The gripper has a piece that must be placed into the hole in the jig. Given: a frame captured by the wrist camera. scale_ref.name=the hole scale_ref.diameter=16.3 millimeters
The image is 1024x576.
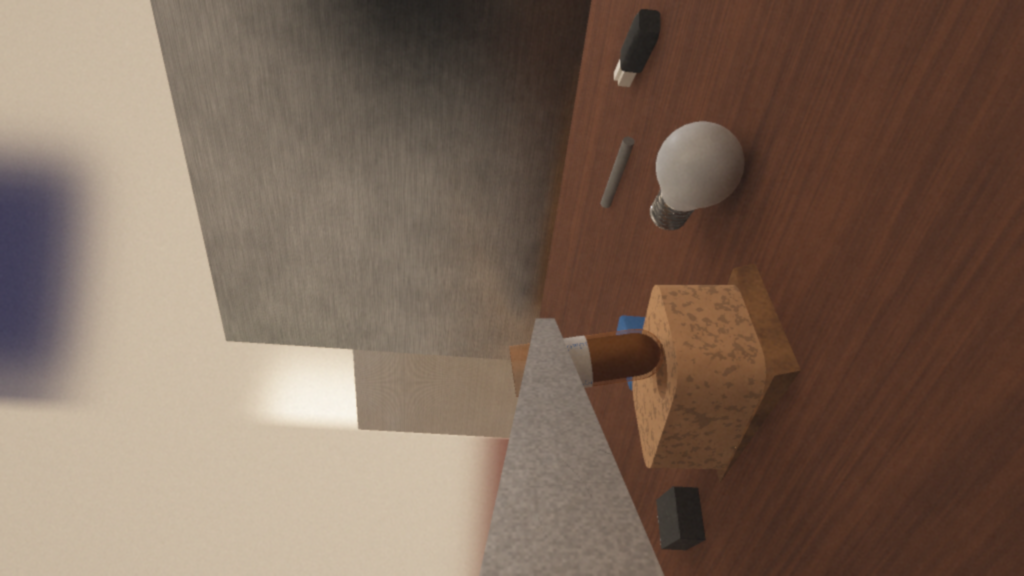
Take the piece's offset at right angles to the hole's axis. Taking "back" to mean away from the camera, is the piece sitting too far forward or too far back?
too far forward
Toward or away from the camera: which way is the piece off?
Toward the camera
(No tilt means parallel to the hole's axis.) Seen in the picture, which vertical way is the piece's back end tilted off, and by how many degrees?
Down, 8.0°
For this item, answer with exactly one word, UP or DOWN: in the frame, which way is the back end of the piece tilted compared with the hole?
DOWN
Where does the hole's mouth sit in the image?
[659, 371]
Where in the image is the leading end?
[662, 350]
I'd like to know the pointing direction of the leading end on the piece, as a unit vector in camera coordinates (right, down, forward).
[0.99, -0.14, 0.01]
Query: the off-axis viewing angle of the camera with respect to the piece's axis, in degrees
76.4°
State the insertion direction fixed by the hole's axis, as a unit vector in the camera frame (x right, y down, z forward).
[1.00, 0.00, 0.00]
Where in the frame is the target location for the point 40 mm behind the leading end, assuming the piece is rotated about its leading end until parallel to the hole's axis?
[513, 350]
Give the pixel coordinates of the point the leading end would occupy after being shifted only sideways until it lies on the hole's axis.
[650, 371]
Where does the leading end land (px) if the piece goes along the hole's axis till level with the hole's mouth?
[672, 350]
